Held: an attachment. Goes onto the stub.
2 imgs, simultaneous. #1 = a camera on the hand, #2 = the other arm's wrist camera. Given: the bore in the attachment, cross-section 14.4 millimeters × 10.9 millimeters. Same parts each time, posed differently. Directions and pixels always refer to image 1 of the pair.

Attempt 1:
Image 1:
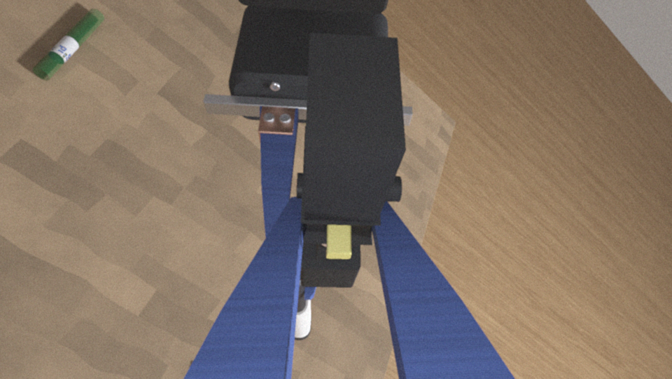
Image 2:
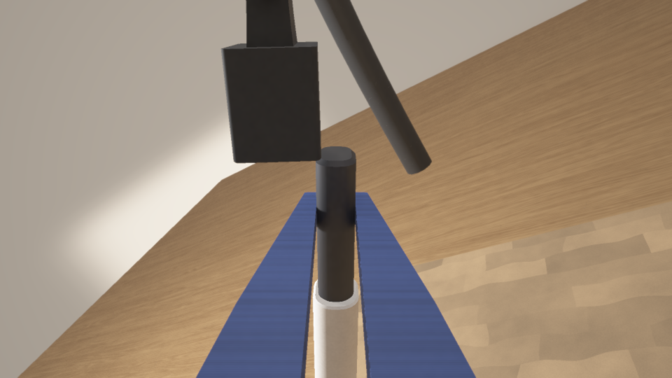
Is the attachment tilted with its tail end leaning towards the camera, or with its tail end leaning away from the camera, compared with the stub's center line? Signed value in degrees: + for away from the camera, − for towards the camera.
-2

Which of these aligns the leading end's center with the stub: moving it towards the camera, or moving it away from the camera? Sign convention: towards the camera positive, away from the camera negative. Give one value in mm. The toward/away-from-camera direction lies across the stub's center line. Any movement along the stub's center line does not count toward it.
3.3

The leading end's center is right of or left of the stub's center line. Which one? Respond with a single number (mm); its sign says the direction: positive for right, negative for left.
13.9
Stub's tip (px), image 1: (291, 269)
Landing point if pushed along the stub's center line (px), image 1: (327, 259)

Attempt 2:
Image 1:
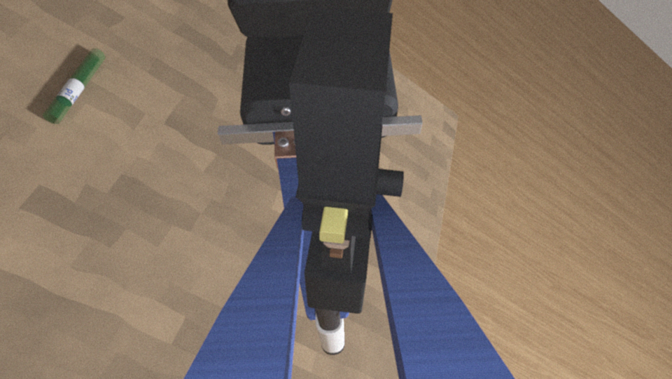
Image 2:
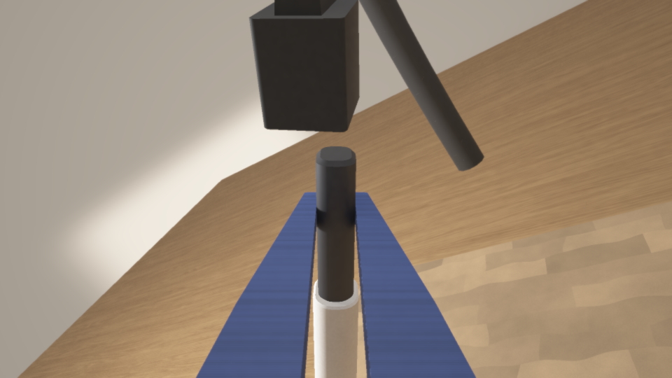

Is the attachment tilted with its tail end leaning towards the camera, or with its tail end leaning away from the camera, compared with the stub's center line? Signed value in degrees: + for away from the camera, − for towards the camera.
9

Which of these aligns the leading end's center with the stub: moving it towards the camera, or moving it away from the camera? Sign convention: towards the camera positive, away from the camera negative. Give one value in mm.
0.0

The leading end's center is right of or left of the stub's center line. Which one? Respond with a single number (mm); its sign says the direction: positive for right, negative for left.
5.2
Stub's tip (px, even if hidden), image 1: (325, 291)
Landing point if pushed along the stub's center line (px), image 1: (338, 289)

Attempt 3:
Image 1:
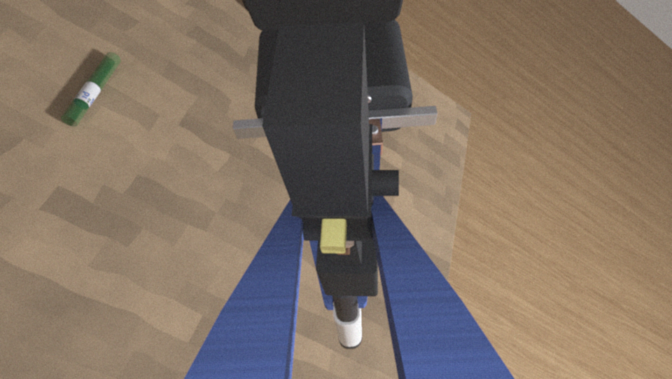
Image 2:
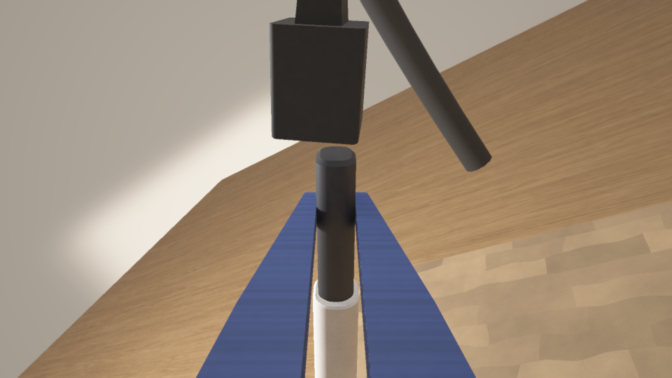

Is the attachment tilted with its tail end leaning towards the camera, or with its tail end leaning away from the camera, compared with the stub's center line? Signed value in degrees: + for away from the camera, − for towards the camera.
1

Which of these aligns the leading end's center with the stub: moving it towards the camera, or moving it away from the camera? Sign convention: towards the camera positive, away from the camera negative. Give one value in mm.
2.7

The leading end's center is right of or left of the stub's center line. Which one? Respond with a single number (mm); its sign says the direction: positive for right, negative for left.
3.9
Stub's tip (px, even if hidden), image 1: (343, 279)
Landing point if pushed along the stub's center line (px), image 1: (352, 272)

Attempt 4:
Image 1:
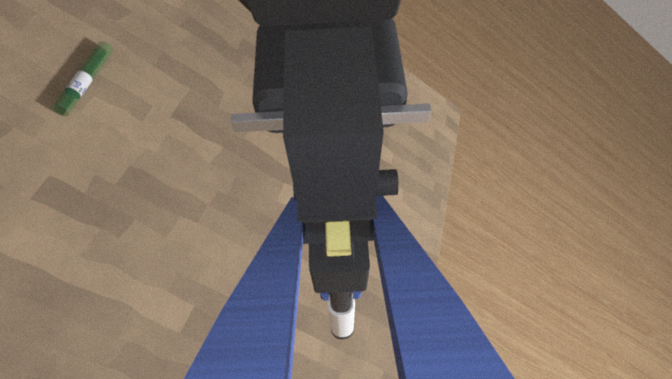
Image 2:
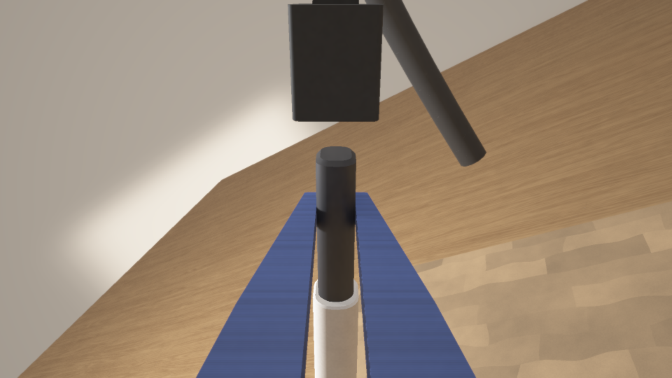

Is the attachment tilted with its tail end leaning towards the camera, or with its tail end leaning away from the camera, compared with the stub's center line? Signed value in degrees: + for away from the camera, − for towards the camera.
0

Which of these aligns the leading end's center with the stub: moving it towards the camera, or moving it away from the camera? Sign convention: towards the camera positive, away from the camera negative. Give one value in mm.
0.0

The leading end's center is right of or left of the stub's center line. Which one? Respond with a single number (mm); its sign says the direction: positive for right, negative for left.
0.0
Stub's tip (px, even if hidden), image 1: (339, 271)
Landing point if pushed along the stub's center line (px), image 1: (339, 271)
